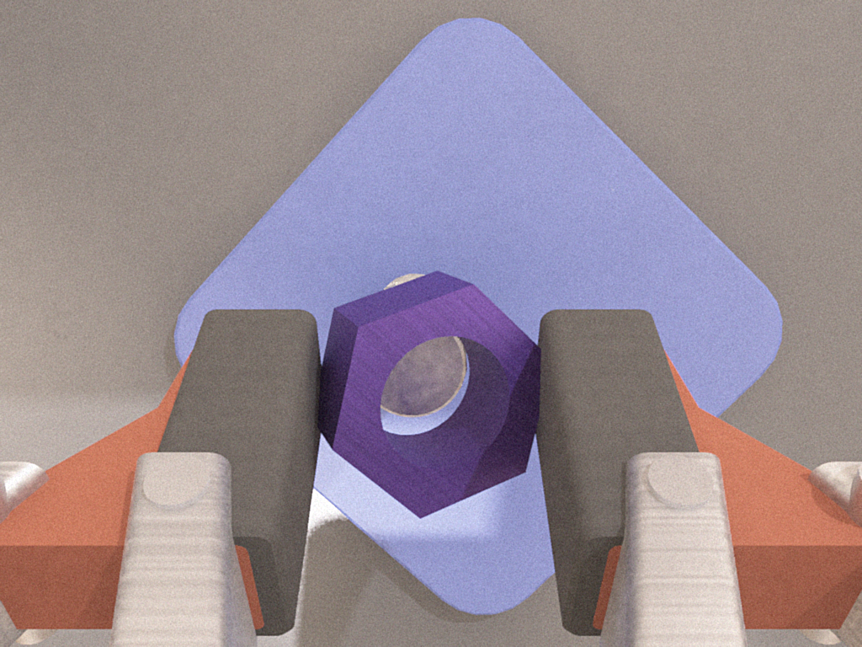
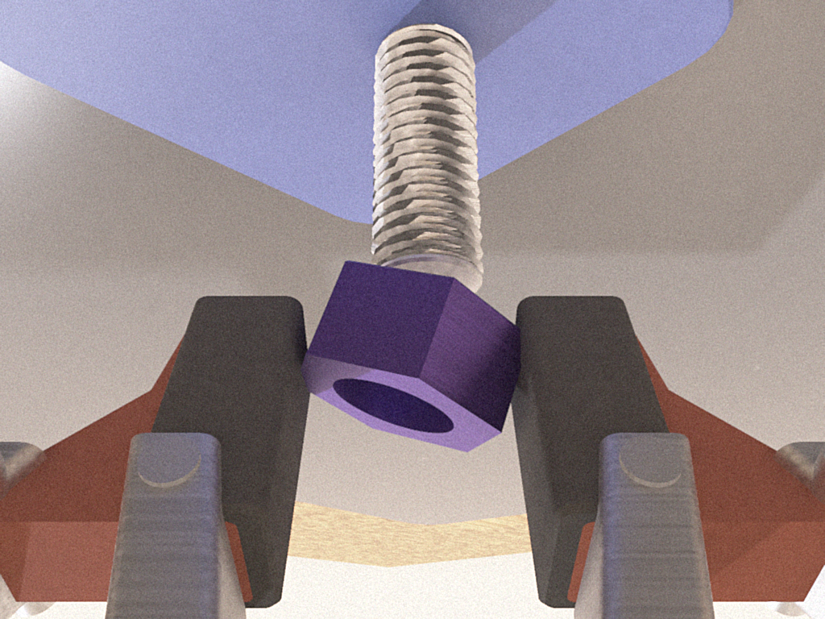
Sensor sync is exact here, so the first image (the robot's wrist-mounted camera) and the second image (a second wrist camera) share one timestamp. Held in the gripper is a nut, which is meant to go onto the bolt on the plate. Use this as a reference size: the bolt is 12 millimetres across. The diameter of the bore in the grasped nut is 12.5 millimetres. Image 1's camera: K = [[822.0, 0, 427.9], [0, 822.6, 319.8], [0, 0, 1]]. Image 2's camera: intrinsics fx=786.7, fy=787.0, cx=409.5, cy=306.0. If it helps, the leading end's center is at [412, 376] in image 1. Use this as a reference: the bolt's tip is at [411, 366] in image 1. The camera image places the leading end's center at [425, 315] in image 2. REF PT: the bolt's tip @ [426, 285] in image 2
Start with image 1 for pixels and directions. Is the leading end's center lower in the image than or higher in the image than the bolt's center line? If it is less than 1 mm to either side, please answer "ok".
ok
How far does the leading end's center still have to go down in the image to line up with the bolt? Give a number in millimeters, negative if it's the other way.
-0.1
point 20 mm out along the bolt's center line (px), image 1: [407, 426]
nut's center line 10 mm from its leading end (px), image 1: [446, 402]
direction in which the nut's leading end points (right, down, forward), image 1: [-0.32, -0.18, 0.93]
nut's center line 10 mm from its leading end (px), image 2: [393, 405]
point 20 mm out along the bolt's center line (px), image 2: [428, 478]
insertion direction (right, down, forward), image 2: [0.00, -0.91, 0.41]
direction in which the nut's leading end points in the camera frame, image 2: [0.32, -0.86, 0.39]
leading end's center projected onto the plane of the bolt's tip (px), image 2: [425, 285]
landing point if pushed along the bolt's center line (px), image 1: [413, 367]
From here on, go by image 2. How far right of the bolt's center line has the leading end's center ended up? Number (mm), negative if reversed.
-0.1
